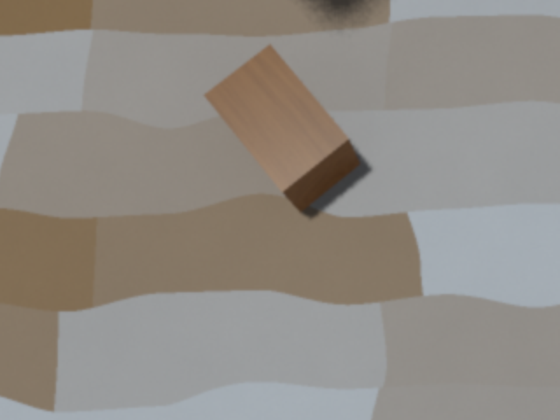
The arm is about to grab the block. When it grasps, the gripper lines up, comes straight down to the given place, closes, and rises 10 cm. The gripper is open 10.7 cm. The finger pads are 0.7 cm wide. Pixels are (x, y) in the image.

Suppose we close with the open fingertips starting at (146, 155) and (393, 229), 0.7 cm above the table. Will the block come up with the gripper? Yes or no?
No
